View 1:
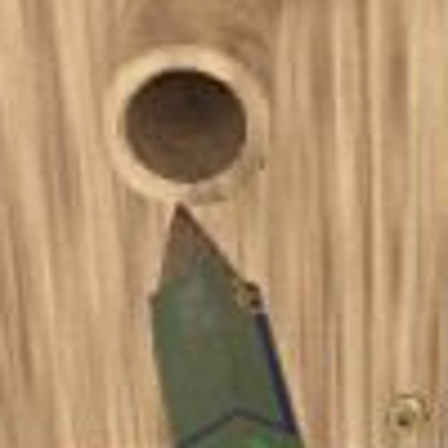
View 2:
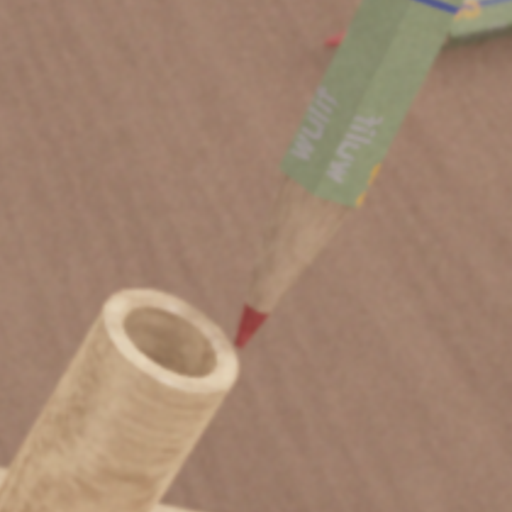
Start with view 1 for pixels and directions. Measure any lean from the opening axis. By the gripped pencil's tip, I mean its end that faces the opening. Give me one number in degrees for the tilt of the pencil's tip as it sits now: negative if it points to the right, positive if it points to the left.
+9°
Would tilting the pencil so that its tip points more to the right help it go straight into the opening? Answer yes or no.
yes
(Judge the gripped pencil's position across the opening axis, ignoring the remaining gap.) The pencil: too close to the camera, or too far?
Too far
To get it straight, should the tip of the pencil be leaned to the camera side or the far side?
Lean it 2° to the camera side.
